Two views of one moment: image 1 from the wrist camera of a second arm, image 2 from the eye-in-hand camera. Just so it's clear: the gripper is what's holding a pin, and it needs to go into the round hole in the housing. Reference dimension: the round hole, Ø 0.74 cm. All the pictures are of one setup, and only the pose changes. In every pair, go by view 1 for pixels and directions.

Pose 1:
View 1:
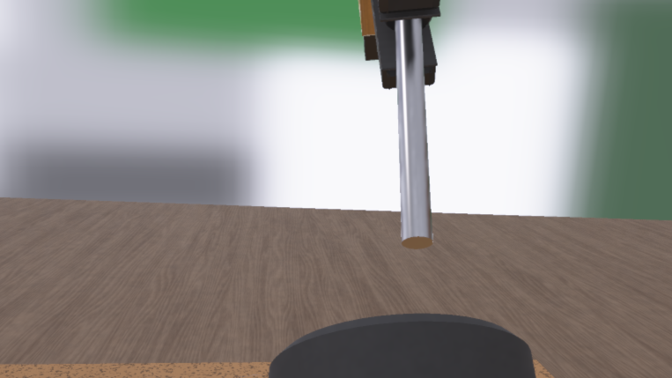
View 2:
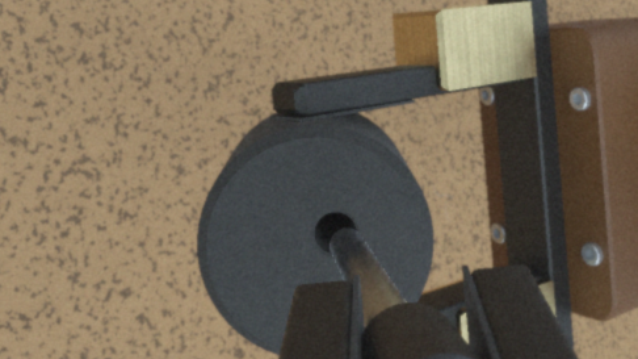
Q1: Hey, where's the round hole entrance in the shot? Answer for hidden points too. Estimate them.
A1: x=410, y=350
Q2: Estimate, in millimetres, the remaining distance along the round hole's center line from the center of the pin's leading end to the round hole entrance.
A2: 18.4 mm

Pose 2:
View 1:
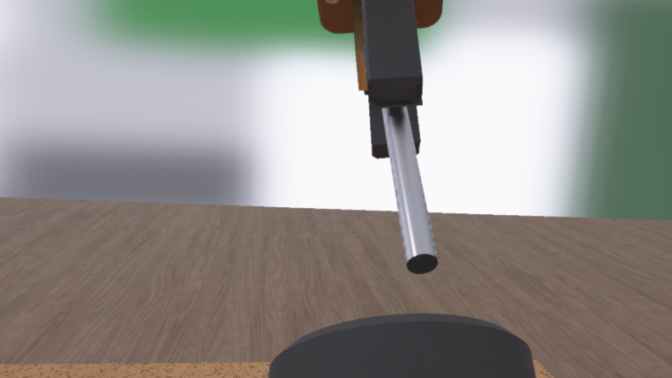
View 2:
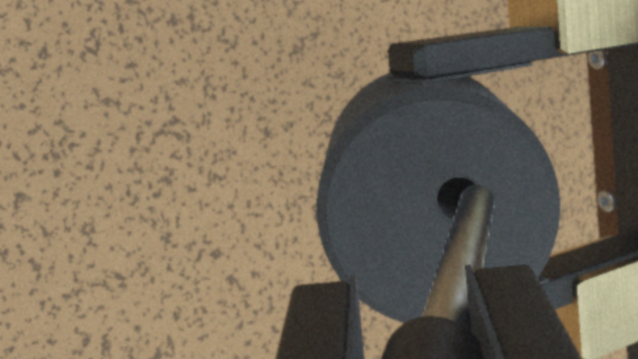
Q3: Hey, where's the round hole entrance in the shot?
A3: x=410, y=350
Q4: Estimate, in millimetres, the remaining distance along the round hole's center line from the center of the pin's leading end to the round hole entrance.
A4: 14.3 mm
